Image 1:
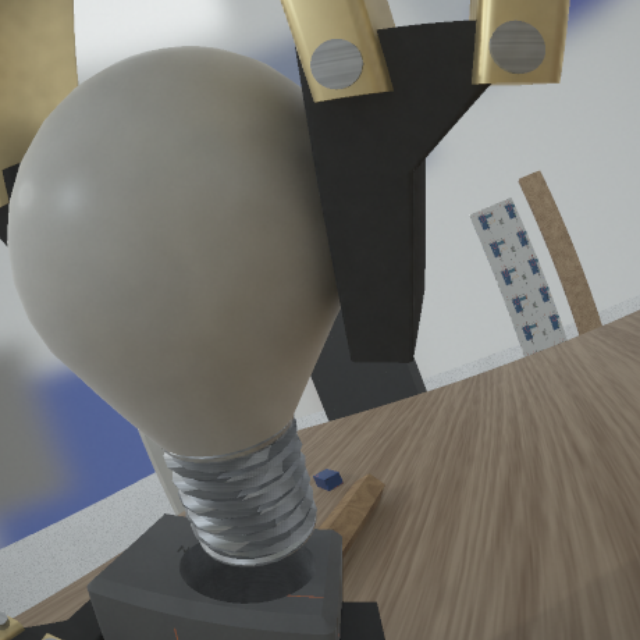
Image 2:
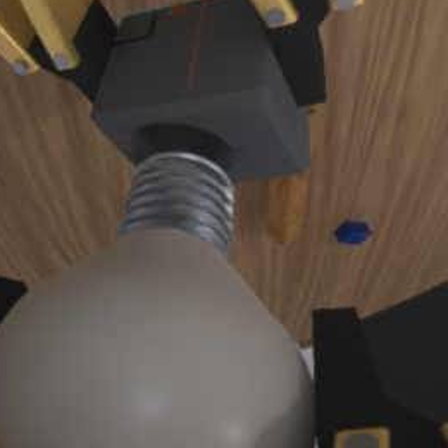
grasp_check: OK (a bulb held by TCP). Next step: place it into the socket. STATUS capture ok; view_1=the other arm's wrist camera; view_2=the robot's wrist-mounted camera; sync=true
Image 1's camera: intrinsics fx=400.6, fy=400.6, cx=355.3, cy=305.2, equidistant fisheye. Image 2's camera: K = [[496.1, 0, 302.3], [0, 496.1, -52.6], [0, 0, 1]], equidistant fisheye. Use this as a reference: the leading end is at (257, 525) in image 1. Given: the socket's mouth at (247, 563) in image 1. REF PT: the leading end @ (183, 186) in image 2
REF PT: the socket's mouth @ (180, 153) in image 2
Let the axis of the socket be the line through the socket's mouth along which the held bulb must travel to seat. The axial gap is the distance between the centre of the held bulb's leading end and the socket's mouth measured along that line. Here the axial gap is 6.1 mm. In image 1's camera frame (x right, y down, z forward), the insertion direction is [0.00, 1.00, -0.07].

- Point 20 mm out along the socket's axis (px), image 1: (239, 473)
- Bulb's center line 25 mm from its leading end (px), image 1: (225, 422)
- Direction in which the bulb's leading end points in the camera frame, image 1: [0.12, 0.97, 0.21]
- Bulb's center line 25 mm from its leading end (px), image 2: (170, 263)
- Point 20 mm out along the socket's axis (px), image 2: (170, 225)
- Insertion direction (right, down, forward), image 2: [-0.03, -0.57, 0.82]
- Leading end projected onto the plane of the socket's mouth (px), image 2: (186, 165)
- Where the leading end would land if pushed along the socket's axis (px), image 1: (259, 550)
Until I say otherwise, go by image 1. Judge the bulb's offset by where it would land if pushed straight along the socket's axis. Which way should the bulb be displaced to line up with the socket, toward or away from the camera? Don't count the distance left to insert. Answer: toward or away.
toward
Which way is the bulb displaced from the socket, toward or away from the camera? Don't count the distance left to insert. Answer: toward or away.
away
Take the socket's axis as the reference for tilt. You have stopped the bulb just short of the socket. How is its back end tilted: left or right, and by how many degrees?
Left, 11°
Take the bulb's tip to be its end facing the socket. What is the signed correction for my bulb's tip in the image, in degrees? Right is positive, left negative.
-11°
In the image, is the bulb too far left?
No
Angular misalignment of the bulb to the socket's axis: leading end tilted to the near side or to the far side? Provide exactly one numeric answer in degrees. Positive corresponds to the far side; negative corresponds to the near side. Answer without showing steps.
14
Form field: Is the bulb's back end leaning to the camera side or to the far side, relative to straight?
The back end leans 14° to the camera side.
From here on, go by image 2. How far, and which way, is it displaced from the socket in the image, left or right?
1.9 mm right
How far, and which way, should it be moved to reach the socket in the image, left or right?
1.9 mm left
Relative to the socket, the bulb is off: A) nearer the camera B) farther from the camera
B
